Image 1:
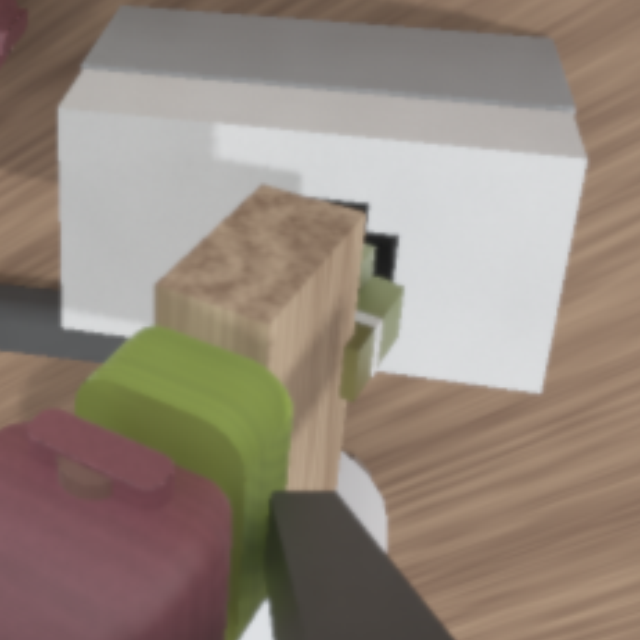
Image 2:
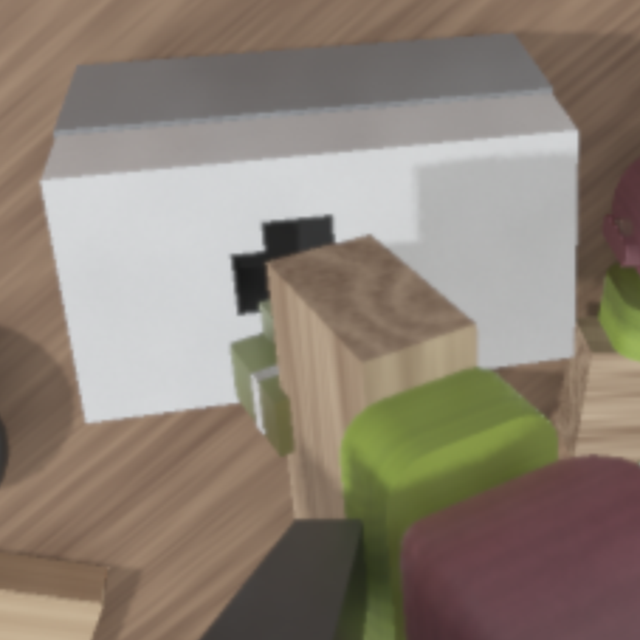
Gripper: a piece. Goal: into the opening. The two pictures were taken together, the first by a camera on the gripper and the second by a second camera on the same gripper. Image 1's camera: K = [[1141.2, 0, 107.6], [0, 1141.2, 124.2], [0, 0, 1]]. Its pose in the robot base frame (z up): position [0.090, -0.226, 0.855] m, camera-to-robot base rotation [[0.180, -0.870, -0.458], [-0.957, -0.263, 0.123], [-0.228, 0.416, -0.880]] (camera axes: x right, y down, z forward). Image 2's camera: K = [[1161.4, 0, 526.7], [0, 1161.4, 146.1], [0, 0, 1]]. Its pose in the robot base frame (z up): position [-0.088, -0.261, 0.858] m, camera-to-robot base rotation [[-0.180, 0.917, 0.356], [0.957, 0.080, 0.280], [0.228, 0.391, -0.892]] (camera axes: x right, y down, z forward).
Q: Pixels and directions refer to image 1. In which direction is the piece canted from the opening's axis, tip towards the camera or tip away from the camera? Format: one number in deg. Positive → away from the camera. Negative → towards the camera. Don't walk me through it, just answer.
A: -1
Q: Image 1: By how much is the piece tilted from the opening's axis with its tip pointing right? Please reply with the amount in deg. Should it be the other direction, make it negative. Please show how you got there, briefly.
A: Tip at (343, 290)
50 mm back along its center line: (162, 514)
If it were straight, that would be at (320, 555)
The difference has a component of 163.3 px left
At about 9.59 px/mm, that's 163.3 / 9.59 = 17.0 mm
Its tail end leans asin(17.0 / 50) = 20° that way, so its tip points right
Final answer: 20
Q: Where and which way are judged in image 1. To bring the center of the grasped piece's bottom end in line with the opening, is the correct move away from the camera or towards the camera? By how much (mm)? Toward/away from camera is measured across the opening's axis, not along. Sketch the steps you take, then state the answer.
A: Image 1: tip at (343, 290), opening at (328, 256)
Image 2: tip at (291, 347), opening at (302, 277)
Let g be the gap along the axis, d the offset away from image 1's camera, and s the offset to the right in image 1
s ≈ 2.6 mm
In image 1 it looks 4.4 mm out along the axis: 0.52 g + 0.85 d - 0.01 s = 4.4
In image 2 it looks 9.5 mm out along the axis: 0.49 g - 0.87 d - 0.02 s = 9.5
Solving: g = 13.8 mm, d = -3.2 mm
Final answer: 3.2 mm away
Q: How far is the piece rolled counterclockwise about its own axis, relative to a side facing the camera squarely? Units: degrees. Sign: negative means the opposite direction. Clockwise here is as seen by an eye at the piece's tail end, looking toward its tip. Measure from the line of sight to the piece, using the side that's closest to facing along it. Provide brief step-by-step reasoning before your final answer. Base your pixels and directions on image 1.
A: Across its tip, its midline runs from (288, 272) to (400, 308)
Square to the camera, that would run from (295, 252) to (391, 329)
So it's rolled about 26° counterclockwise
Final answer: 26
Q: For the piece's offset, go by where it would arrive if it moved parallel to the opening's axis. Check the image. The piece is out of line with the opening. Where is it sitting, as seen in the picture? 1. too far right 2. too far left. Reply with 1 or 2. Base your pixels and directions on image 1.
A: 1
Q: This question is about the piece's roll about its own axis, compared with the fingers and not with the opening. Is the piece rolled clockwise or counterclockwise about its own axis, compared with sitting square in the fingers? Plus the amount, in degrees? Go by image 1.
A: 1 degree counterclockwise
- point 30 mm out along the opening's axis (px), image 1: (315, 376)
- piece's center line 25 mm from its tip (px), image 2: (369, 438)
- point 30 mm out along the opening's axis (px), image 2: (315, 393)
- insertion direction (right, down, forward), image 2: [-0.23, -0.39, 0.89]
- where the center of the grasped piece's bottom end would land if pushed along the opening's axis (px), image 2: (287, 298)
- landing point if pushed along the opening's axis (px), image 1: (347, 240)
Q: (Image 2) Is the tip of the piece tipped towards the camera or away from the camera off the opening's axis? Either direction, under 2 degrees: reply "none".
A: none
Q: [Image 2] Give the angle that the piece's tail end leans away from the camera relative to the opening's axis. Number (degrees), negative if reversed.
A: -1
